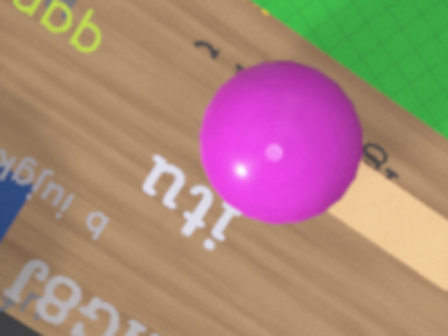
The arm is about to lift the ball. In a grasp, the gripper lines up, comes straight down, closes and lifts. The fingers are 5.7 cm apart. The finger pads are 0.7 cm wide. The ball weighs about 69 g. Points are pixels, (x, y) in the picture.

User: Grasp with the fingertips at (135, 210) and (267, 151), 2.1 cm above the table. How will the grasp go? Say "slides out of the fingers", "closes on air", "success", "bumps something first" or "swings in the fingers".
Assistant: bumps something first
